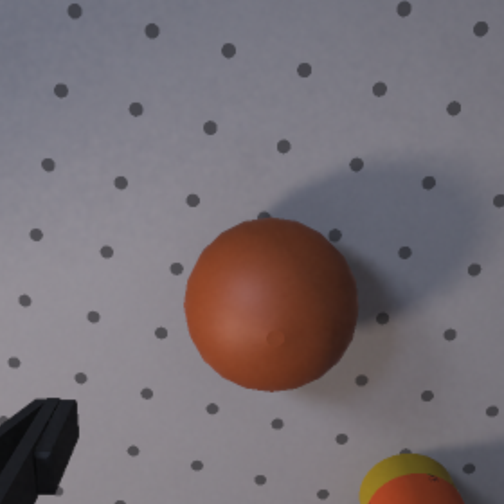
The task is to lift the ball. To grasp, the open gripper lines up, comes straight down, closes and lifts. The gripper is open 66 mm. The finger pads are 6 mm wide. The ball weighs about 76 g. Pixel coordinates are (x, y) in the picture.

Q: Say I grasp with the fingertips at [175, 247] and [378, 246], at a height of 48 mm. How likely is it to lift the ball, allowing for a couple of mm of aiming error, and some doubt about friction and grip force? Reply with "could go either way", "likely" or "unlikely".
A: unlikely
